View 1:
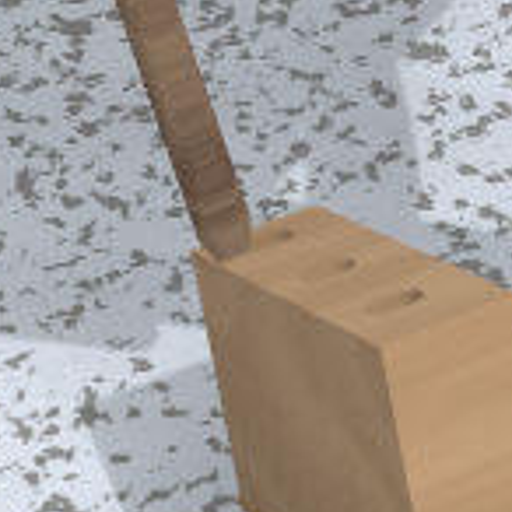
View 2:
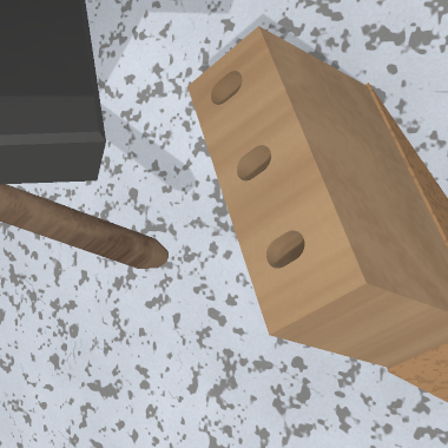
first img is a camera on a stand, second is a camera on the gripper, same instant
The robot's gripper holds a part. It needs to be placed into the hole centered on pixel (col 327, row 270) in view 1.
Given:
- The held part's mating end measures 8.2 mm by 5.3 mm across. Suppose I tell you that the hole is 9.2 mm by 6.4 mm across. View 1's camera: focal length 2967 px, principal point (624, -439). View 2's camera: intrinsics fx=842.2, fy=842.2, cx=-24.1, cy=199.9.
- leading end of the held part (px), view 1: (233, 254)
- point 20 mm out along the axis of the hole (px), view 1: (302, 144)
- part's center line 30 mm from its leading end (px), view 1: (165, 58)
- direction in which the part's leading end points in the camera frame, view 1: [0.32, 0.95, 0.05]
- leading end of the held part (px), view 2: (161, 258)
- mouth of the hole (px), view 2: (253, 163)
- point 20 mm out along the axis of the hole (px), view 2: (189, 135)
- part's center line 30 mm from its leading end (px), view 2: (41, 216)
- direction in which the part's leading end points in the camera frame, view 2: [0.88, 0.31, 0.37]
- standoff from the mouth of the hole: 13.0 mm
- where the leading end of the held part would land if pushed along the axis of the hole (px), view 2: (203, 272)
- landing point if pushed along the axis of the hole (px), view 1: (250, 341)
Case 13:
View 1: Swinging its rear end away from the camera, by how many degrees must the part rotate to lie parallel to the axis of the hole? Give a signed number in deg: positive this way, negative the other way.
-5
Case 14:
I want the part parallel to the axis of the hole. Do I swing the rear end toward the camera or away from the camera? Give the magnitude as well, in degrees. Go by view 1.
toward, 5°
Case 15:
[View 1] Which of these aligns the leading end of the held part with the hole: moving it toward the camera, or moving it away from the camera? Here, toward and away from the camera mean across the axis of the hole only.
away
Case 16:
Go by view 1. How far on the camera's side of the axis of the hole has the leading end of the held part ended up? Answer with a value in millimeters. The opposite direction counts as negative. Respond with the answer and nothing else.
22.7
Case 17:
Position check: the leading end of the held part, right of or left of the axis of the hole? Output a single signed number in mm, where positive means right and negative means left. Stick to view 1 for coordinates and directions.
-13.0
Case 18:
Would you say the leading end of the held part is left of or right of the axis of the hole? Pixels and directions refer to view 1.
left
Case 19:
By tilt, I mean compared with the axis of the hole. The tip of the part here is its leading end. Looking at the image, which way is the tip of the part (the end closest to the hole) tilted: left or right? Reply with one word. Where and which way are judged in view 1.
right
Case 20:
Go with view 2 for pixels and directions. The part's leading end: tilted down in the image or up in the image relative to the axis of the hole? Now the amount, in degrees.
down, 1°
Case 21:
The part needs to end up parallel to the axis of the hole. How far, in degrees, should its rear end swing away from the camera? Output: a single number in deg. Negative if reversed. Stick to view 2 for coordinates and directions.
-9
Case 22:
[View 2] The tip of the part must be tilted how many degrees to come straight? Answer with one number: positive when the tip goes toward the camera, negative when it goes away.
-9°
